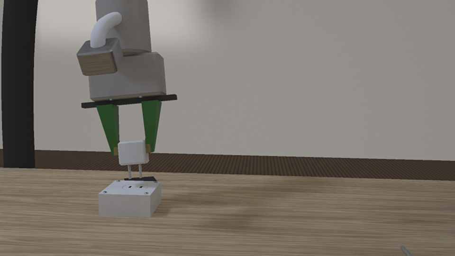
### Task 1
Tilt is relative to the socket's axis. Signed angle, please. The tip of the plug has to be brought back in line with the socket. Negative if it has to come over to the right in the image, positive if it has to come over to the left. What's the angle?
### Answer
3°
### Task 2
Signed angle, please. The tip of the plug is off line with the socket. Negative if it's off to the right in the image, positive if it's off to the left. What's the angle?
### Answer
-3°
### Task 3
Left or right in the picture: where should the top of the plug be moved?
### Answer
Right
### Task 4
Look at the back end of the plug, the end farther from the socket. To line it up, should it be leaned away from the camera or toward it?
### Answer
Toward it
